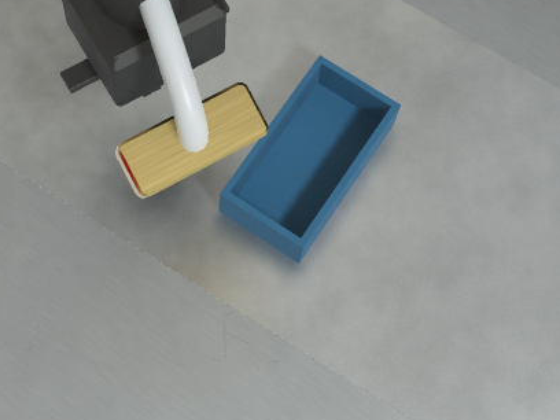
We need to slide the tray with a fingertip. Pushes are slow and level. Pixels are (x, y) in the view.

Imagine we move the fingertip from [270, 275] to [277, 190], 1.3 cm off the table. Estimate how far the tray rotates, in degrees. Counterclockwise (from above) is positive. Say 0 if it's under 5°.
-9
